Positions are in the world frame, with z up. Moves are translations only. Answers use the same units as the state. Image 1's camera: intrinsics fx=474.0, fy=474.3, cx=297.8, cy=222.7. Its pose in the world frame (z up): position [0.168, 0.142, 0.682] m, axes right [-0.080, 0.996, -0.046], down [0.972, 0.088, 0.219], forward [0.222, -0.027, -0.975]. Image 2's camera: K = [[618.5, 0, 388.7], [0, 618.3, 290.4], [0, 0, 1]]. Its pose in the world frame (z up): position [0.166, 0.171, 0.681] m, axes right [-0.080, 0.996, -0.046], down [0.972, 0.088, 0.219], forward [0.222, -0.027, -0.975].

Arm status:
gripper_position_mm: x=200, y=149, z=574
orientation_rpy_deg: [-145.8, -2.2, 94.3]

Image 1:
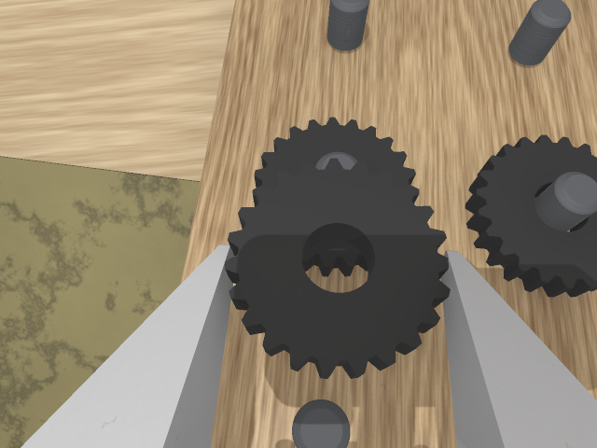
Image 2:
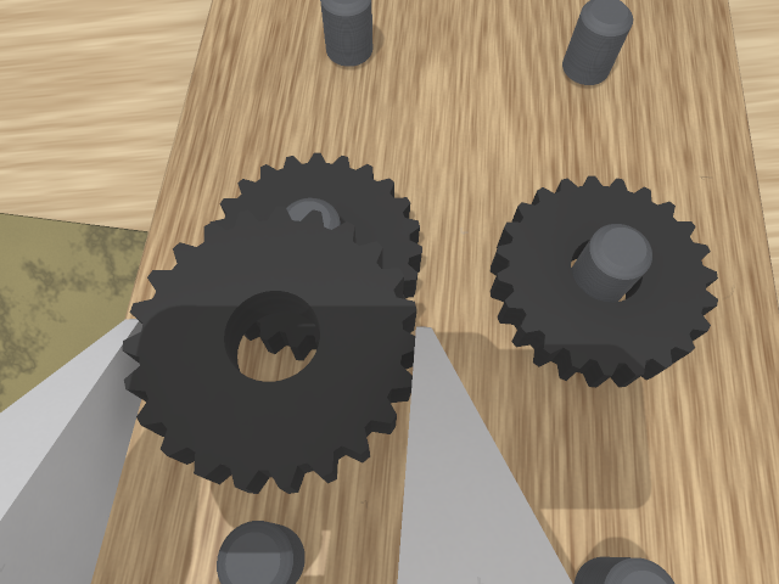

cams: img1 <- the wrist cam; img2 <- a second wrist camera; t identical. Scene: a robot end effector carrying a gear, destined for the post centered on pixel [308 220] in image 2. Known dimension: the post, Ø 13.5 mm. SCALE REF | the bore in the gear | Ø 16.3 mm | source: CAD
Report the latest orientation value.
[-145.8, -2.2, 94.3]
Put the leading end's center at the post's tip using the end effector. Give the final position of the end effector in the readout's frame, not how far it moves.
x=178, y=149, z=551
